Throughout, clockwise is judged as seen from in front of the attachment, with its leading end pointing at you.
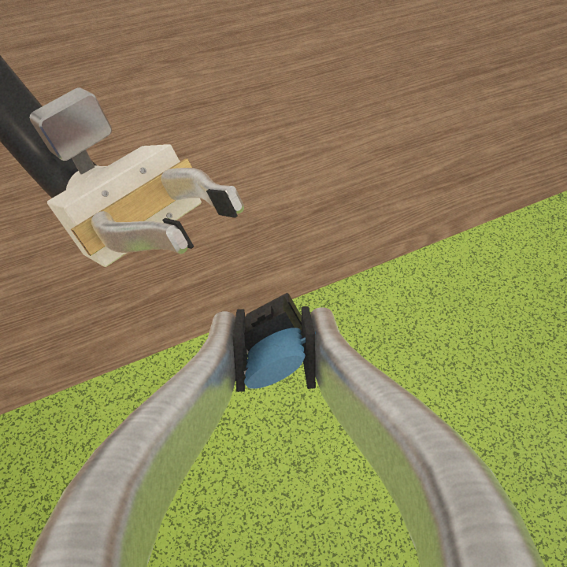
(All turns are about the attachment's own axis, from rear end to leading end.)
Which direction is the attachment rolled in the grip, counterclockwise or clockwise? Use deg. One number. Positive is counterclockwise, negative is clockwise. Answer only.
-27
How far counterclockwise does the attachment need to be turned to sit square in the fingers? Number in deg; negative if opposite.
27
